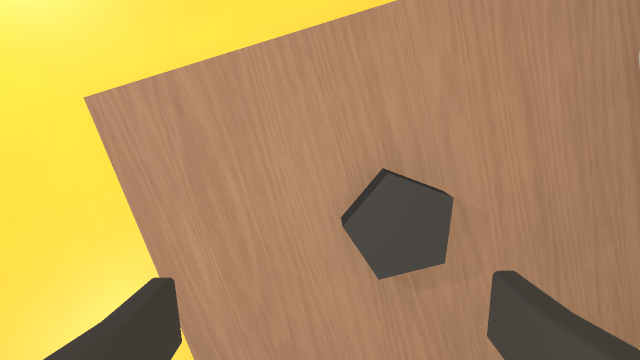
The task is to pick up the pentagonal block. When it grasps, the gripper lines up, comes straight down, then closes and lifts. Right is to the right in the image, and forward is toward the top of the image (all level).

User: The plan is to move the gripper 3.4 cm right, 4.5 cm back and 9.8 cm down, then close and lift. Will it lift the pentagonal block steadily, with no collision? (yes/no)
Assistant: no

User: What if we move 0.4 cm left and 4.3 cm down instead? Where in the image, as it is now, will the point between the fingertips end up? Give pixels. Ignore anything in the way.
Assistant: (321, 250)

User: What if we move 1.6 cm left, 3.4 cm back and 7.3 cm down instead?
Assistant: (299, 285)
